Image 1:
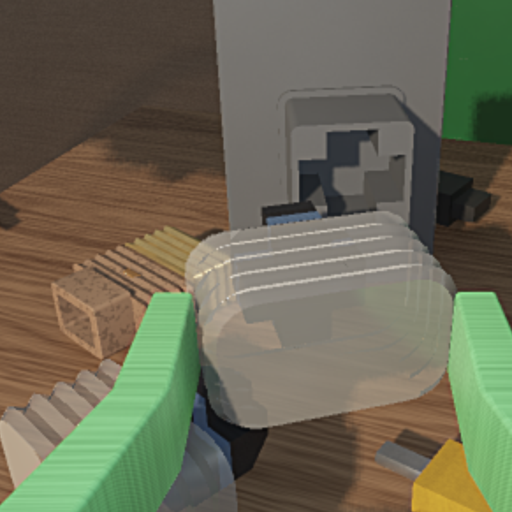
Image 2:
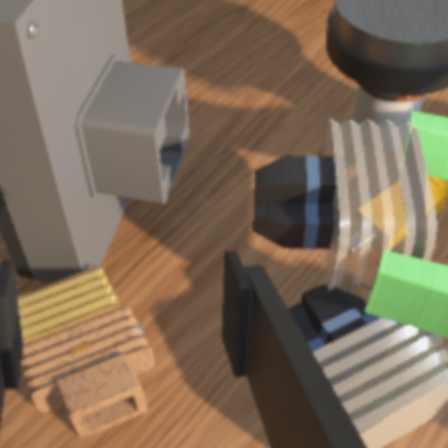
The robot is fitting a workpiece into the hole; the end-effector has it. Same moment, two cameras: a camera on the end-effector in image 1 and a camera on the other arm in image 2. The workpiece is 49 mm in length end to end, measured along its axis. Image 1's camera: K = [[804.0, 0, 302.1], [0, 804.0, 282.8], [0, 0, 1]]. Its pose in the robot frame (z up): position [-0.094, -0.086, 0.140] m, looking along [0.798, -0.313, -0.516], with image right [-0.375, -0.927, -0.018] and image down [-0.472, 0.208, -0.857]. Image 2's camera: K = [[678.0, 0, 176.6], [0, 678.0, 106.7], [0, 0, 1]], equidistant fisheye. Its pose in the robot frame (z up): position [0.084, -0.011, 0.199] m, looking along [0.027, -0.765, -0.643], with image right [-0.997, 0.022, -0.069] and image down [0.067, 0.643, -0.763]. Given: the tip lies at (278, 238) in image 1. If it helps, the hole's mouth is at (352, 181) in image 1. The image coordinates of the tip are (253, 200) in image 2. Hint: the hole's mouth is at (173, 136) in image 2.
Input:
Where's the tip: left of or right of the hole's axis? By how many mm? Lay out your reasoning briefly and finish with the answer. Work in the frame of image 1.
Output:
Tip at (278, 238), hole at (352, 181)
Gap along the axis ≈ 30.9 mm
Pushed straight in, it lands at (271, 185)
Its miss has a component of 79.2 px left
Scale that way ≈ 3.63 px/mm
Offset = 79.2 / 3.63 = 21.8 mm
So: left, 21.8 mm
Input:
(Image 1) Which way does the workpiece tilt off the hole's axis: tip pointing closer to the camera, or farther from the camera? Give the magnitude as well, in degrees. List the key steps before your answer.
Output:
Tip at (278, 238)
30 mm back along its center line: (311, 303)
If it were straight, that would be at (287, 304)
The difference has a component of 5.4 px farther from the camera
At about 4.01 px/mm, that's 5.4 / 4.01 = 1.3 mm
Its rear end leans asin(1.3 / 30) = 2° that way, so its tip points closer to the camera
So: closer, 2°
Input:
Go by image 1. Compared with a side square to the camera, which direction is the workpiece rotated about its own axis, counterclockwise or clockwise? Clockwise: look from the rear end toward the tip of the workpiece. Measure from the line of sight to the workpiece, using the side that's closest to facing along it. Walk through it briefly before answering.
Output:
Across its tip, its midline runs from (242, 243) to (314, 233)
Square to the camera, that would run from (245, 254) to (311, 221)
So it's rolled about 22° clockwise
So: clockwise
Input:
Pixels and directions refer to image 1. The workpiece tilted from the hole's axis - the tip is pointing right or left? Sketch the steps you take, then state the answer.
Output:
Tip at (278, 238)
30 mm back along its center line: (311, 303)
If it were straight, that would be at (287, 304)
The difference has a component of 23.3 px right
At about 4.75 px/mm, that's 23.3 / 4.75 = 4.9 mm
Its rear end leans asin(4.9 / 30) = 9° that way, so its tip points left
So: left
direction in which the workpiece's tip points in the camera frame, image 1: [-0.26, -0.50, 0.83]
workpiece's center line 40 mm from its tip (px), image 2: (387, 202)
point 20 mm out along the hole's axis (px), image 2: (233, 144)
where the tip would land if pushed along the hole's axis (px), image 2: (153, 184)
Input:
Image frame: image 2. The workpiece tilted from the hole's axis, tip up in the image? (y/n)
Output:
no
